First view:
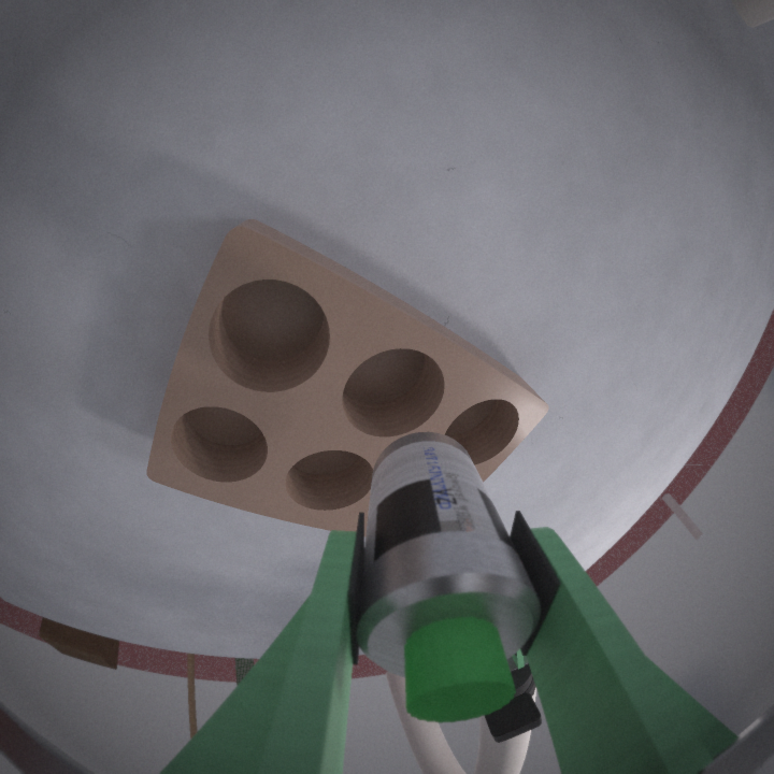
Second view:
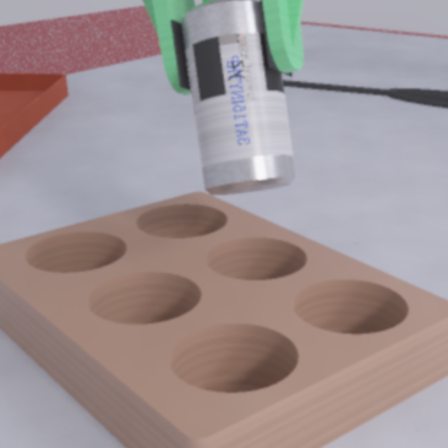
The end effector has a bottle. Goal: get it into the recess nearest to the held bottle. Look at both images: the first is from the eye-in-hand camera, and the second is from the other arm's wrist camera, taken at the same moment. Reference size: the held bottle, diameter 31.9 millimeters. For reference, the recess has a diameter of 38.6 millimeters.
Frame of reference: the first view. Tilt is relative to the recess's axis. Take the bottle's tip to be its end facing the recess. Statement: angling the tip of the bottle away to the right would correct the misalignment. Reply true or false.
false
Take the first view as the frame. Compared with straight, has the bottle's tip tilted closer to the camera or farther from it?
Farther from the camera.
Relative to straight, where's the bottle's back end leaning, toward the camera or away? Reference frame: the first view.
It's leaning toward the camera.
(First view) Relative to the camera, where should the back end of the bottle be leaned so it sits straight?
Away from the camera
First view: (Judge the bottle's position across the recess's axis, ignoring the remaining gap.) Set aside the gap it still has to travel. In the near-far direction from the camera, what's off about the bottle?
It's too far from the camera.
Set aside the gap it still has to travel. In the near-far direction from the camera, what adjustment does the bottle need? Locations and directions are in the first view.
Move it nearer the camera.
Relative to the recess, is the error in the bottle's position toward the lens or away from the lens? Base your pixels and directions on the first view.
Away from the lens
